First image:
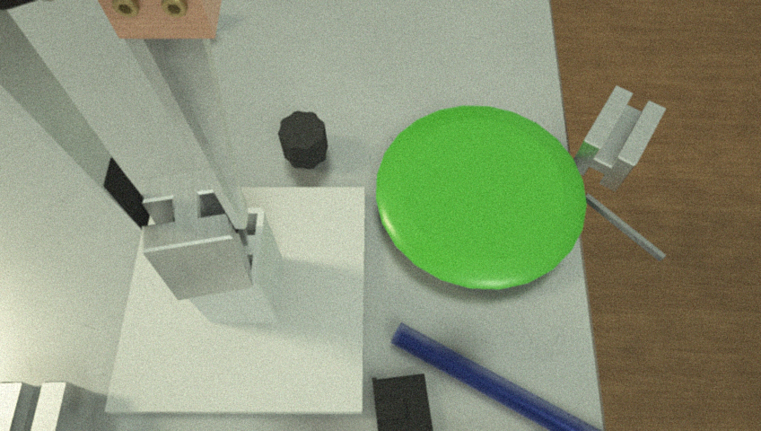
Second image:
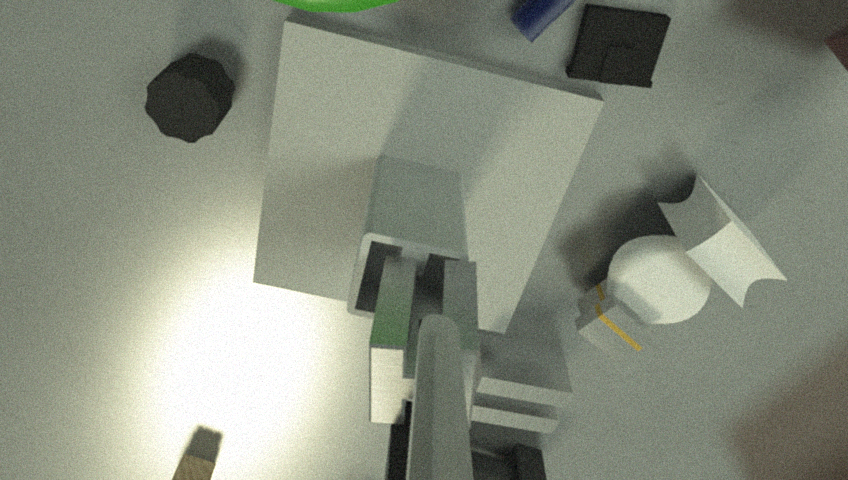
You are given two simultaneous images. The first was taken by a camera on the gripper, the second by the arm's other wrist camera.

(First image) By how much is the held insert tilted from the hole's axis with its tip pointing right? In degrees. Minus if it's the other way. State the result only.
-2.3
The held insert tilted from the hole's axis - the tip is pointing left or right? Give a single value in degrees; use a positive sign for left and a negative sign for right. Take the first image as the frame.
2.3
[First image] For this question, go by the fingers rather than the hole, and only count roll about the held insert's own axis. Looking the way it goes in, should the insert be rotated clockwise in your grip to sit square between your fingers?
Yes
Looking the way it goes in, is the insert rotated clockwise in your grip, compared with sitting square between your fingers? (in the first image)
No
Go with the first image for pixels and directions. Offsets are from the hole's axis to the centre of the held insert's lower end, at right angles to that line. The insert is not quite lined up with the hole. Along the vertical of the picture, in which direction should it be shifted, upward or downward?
Upward
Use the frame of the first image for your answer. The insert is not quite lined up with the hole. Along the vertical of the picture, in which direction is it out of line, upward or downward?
Downward
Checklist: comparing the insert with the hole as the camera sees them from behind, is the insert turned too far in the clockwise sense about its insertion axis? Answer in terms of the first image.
No
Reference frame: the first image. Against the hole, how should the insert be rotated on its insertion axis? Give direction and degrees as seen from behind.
Clockwise 11.7°
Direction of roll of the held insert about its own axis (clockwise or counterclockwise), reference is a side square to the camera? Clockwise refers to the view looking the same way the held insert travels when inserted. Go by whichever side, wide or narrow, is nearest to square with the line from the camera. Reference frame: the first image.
clockwise
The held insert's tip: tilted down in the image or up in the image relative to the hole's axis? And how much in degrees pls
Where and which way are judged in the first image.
2.7 deg down
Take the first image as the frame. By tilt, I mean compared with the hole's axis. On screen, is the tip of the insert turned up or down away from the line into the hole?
down
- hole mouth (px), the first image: [218, 244]
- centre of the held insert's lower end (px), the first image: [213, 261]
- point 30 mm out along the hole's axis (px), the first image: [196, 209]
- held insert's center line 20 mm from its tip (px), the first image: [201, 237]
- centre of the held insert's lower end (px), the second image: [429, 294]
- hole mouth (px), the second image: [405, 285]
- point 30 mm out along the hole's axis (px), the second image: [401, 353]
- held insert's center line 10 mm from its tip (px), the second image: [427, 313]
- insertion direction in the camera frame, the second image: [0.02, -0.56, 0.83]
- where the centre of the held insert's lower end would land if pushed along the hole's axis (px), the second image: [429, 291]
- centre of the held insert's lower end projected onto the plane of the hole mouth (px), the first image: [214, 263]
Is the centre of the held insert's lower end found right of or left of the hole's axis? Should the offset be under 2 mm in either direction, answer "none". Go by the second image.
right
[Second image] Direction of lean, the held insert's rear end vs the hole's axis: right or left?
left
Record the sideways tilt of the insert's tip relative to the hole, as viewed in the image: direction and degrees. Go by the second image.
Right, 2.2°
